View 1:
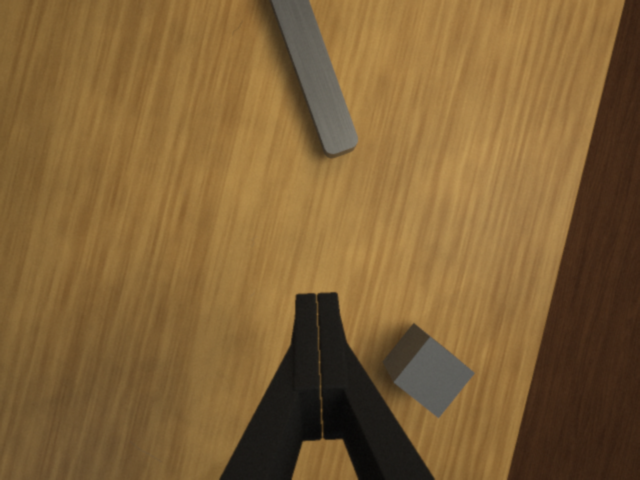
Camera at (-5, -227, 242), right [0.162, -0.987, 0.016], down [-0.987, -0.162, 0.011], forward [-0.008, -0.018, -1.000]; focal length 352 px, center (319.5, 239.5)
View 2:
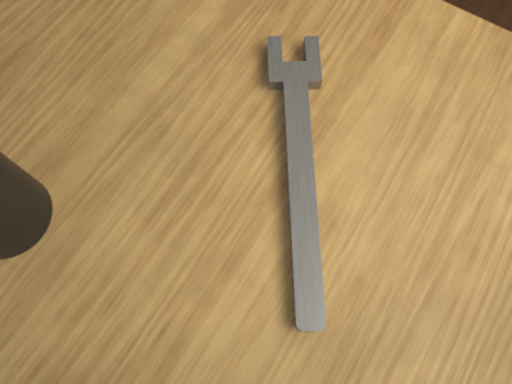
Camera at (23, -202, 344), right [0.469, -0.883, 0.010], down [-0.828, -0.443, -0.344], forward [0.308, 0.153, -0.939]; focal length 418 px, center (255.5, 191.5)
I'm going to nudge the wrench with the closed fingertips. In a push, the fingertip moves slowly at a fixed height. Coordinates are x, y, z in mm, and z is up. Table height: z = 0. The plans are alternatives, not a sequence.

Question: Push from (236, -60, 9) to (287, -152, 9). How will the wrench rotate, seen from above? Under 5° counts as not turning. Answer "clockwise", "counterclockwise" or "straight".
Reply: clockwise

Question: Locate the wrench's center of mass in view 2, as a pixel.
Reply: (299, 154)

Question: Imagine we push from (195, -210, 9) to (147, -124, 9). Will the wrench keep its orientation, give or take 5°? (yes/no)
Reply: no
